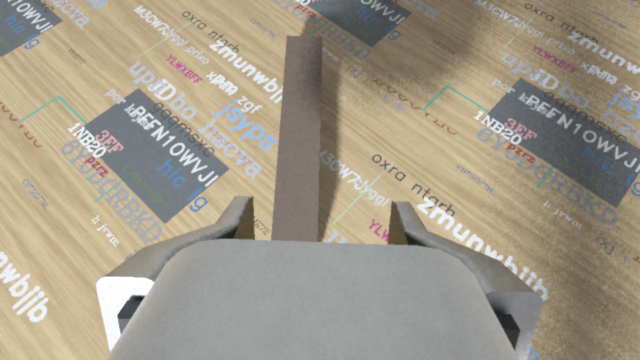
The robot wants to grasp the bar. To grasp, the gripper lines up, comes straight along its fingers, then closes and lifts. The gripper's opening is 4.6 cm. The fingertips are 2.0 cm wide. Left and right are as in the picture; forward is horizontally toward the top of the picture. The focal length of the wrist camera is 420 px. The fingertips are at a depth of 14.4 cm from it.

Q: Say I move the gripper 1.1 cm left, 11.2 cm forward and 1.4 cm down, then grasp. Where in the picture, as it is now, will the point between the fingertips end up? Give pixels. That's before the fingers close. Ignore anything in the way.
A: (298, 23)

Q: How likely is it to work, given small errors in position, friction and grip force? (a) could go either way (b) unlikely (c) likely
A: b
